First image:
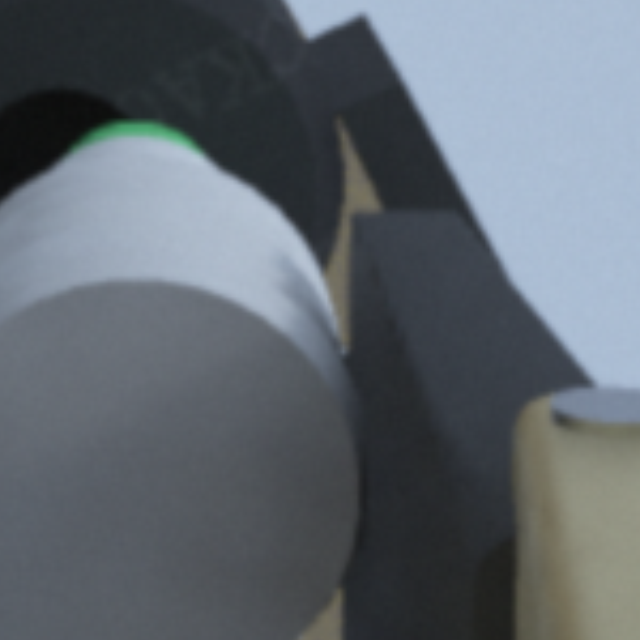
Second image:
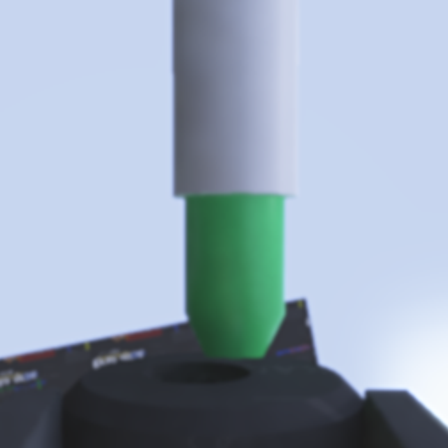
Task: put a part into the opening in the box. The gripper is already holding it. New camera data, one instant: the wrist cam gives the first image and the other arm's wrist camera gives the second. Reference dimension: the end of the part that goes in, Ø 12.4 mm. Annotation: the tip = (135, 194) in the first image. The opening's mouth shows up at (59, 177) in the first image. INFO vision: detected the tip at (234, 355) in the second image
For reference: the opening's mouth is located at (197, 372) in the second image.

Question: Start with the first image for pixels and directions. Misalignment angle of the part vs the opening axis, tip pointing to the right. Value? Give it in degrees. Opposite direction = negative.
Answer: 2
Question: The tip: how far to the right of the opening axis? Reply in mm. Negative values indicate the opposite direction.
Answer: 5.3
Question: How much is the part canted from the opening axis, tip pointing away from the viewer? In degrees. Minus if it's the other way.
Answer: 7
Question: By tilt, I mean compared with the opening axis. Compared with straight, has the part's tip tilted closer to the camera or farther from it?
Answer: Farther from the camera.
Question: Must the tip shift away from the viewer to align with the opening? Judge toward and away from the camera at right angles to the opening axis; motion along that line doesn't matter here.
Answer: no
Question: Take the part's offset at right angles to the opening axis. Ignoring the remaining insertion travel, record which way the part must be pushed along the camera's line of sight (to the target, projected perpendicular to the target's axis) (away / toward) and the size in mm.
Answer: Toward, 1.3 mm
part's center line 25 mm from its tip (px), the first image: (135, 267)
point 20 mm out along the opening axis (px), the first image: (68, 265)
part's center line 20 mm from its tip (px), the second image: (234, 192)
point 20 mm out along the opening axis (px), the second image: (196, 213)
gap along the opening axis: 2.7 mm
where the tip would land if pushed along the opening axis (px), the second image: (234, 377)
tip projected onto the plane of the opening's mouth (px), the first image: (133, 183)
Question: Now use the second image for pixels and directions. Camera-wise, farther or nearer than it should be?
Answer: Nearer
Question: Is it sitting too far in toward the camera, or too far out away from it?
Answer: Too far in toward the camera
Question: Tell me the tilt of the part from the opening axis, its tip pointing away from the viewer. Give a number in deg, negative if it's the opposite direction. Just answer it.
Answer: -7
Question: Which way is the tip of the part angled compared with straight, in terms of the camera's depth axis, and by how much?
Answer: Toward the camera, 7°
